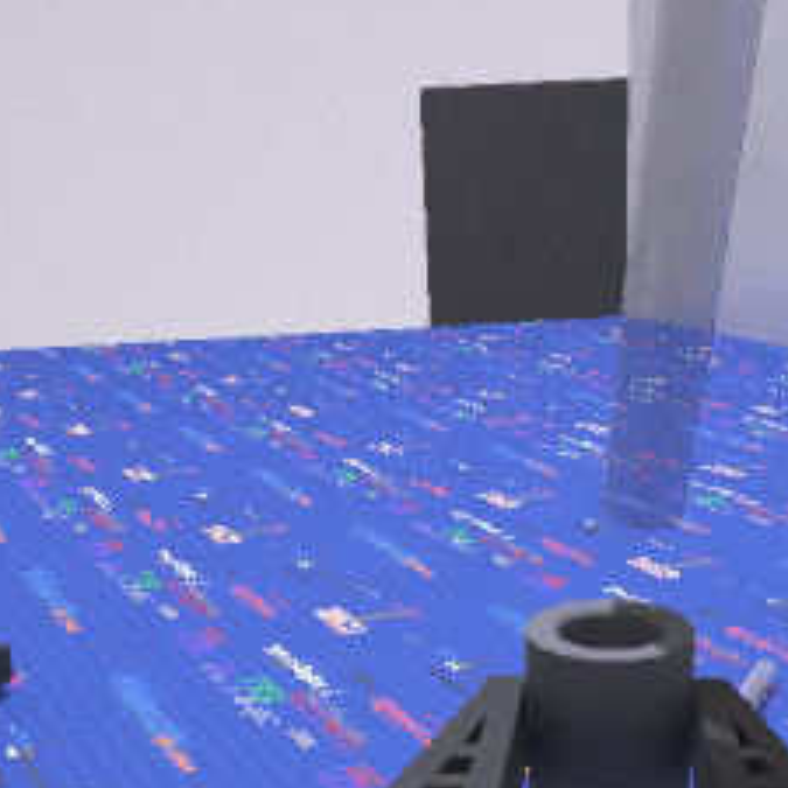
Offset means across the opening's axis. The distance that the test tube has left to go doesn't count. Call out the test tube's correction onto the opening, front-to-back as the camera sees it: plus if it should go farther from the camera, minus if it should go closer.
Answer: -11 mm
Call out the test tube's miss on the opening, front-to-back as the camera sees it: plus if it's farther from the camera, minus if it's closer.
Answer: +11 mm
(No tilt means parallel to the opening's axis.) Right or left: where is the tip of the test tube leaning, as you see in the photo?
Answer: left
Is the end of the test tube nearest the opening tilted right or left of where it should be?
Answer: left
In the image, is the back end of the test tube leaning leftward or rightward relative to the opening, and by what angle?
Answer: Rightward, 5°
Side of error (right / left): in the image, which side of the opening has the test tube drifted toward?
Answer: Right
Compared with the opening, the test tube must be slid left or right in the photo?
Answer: Left
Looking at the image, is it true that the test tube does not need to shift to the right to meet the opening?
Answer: Yes
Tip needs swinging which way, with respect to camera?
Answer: Toward the camera.
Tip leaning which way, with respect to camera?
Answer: Away from the camera.
